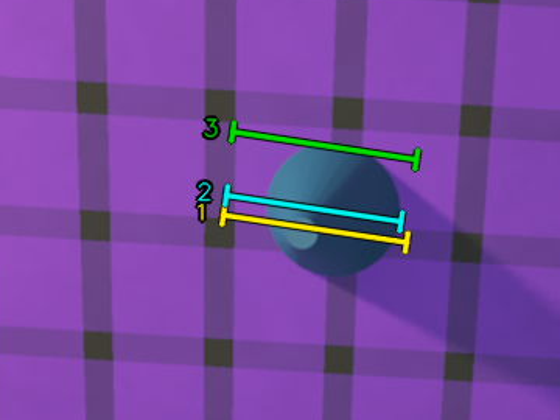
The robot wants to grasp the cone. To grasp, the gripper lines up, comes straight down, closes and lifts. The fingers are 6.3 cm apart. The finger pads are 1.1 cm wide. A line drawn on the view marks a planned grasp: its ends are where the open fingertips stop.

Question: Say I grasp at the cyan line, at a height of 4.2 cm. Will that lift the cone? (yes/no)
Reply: yes
